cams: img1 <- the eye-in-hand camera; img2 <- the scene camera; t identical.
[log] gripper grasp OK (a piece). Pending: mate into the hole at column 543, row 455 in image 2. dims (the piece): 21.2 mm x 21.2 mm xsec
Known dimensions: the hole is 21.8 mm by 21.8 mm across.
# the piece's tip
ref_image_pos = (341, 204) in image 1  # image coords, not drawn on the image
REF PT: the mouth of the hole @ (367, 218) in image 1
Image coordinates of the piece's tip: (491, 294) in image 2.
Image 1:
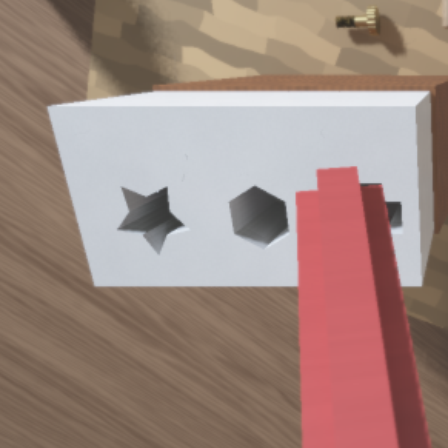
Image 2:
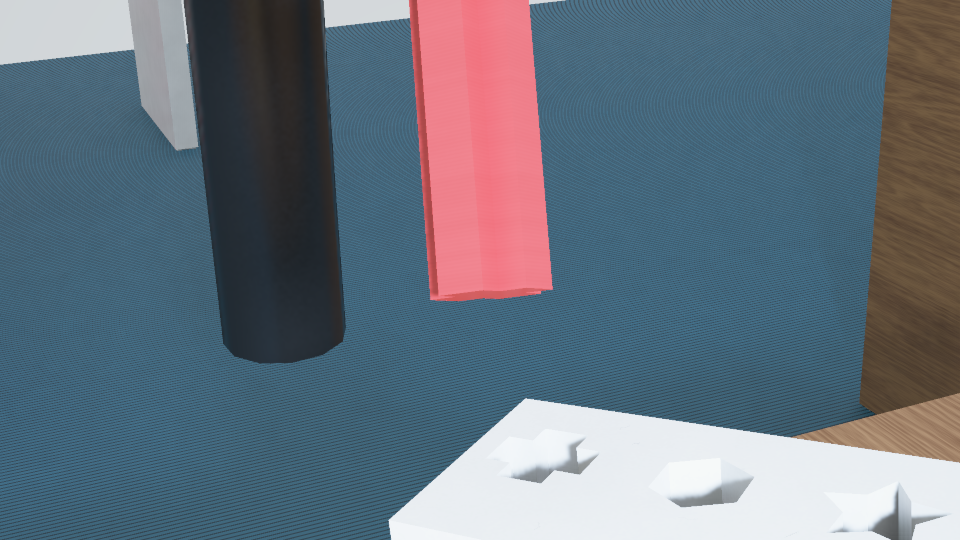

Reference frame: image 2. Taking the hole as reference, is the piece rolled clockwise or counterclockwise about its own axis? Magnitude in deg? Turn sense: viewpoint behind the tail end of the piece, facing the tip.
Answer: 0 deg

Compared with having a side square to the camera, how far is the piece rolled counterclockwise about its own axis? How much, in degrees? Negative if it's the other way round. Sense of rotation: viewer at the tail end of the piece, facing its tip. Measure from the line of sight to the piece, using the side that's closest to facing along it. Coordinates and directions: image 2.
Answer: -31

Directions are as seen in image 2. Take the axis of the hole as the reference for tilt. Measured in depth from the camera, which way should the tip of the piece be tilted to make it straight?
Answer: Away from the camera

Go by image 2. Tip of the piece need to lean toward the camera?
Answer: No

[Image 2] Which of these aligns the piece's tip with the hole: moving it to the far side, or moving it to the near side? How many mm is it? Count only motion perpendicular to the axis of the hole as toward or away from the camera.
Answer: 11 mm to the far side

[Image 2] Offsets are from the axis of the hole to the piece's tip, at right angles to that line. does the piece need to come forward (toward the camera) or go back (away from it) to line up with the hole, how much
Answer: back, 11 mm
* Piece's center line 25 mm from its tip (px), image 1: (348, 268)
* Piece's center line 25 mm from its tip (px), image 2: (481, 164)
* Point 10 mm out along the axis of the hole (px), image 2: (539, 411)
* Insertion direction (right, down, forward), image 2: [0.10, 0.94, 0.33]
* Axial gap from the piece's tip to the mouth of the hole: 41 mm
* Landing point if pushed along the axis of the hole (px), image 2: (511, 484)
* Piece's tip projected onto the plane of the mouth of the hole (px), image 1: (365, 175)

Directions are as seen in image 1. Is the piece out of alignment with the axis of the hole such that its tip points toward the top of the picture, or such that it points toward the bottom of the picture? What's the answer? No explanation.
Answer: Up
